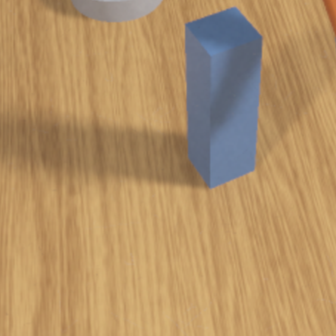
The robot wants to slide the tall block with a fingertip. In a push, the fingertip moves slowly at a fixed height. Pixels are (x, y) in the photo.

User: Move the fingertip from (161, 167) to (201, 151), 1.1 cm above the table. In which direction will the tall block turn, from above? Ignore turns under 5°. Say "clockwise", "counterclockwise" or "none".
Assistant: clockwise
